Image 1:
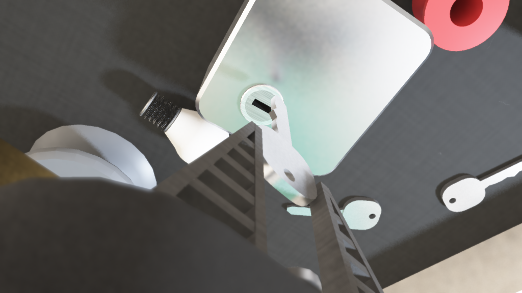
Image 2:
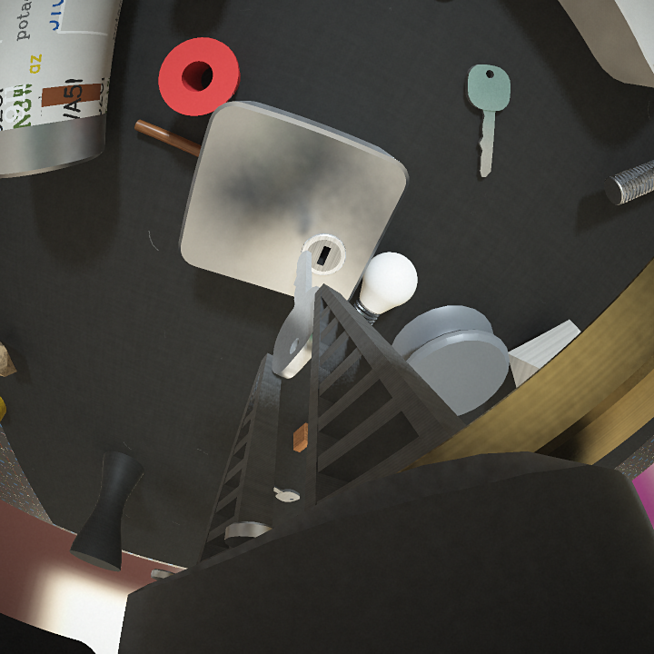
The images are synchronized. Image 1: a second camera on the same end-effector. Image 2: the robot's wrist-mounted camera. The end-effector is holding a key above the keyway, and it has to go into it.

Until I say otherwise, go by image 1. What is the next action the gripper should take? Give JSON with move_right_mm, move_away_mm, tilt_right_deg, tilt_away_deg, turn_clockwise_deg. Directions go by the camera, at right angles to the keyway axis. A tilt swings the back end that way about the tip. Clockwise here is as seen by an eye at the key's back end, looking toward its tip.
{"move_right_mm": -5.6, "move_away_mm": 6.3, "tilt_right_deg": 0, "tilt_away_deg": 0, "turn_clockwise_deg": -14}
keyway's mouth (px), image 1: [262, 106]
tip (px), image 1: [276, 98]
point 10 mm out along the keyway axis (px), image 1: [262, 117]
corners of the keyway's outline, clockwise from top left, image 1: [255, 98], [272, 108], [268, 113], [251, 104]
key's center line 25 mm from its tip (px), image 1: [280, 130]
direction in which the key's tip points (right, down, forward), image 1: [0.00, -0.50, 0.87]
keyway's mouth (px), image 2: [323, 255]
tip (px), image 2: [303, 255]
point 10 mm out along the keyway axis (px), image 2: [324, 268]
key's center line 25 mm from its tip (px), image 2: [301, 292]
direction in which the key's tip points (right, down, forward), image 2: [-0.04, -0.60, 0.80]
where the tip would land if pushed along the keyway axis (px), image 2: [303, 246]
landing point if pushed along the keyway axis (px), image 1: [275, 90]
